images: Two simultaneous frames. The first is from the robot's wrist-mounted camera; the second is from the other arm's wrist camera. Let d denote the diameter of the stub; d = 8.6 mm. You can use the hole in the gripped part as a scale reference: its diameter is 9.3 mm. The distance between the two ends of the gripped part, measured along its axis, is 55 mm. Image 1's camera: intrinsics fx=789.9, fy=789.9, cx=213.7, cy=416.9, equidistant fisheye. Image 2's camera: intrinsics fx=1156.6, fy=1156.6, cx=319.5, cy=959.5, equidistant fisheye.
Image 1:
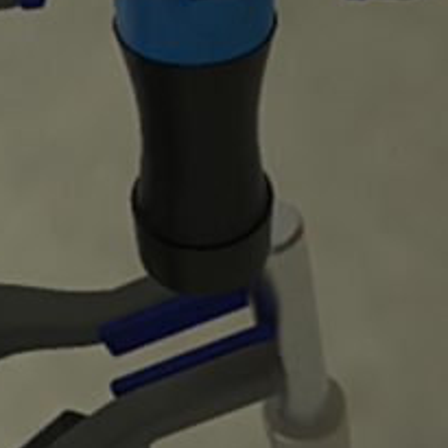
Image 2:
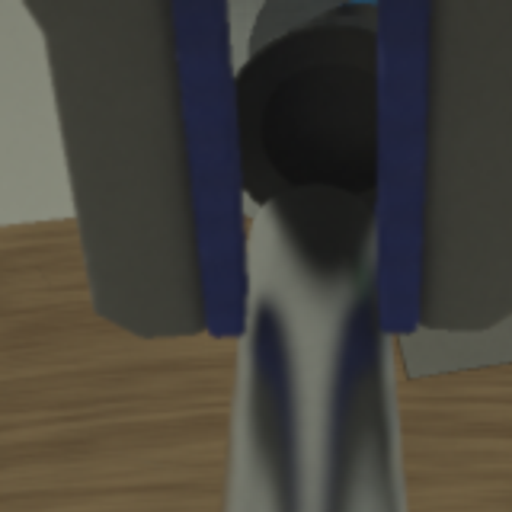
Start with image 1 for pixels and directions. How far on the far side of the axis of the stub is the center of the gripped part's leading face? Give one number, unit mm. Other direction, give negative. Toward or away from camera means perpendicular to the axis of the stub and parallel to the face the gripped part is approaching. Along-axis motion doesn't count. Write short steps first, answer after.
Image 1: leading end at (204, 244), stub at (265, 223)
Image 2: leading end at (334, 131), stub at (315, 237)
Let g be the gap along the axis, d the offset away from image 1's camera, and s the offset to the right in image 1
s ≈ -7.2 mm
In image 1 it looks -0.8 mm out along the axis: 0.68 g + 0.73 d + 0.04 s = -0.8
In image 2 it looks 1.1 mm across the axis (right is positive): -0.99 d + 0.12 s = 1.1
Solving: g = 1.4 mm, d = -2.0 mm
Final answer: -2.0
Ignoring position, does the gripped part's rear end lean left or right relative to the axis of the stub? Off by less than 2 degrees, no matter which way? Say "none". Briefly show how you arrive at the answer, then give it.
Leading end at (204, 244)
20 mm back along its center line: (198, 107)
If it were straight, that would be at (159, 105)
The difference has a component of 37.5 px right
At about 11.11 px/mm, that's 37.5 / 11.11 = 3.4 mm
Its rear end leans asin(3.4 / 20) = 10° that way, so its leading end points left
Final answer: right
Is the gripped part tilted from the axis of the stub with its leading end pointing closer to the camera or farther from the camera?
farther
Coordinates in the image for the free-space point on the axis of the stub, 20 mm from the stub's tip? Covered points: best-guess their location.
(234, 84)
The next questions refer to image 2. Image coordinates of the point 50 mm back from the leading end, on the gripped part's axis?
(374, 51)
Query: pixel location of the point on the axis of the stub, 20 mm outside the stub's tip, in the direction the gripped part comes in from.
(316, 139)
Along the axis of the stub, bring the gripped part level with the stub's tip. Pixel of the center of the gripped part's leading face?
(334, 138)
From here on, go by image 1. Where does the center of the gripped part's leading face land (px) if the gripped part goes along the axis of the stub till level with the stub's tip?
(206, 252)
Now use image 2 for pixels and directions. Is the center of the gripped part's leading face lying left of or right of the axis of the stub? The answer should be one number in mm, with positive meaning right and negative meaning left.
1.2
